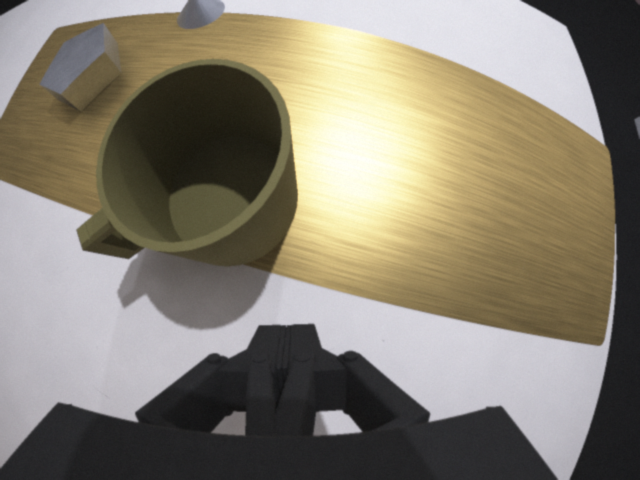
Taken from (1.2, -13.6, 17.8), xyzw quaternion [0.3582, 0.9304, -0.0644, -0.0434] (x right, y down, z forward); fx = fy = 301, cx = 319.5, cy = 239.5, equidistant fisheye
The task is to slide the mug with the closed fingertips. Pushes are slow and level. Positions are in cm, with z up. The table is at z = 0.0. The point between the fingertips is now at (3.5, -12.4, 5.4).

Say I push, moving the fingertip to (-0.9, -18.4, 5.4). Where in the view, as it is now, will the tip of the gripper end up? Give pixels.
(273, 170)

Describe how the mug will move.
It slides, and turns counterclockwise by about 25° (seen from above).

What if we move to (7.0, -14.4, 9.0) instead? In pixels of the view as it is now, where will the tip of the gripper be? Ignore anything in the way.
(162, 380)

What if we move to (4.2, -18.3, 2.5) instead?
(207, 255)

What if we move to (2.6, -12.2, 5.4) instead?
(307, 332)

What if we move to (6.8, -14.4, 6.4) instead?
(193, 359)

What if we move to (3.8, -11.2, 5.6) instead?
(302, 368)

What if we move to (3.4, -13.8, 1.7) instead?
(276, 309)

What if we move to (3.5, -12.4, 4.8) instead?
(288, 341)

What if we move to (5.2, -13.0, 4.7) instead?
(252, 355)
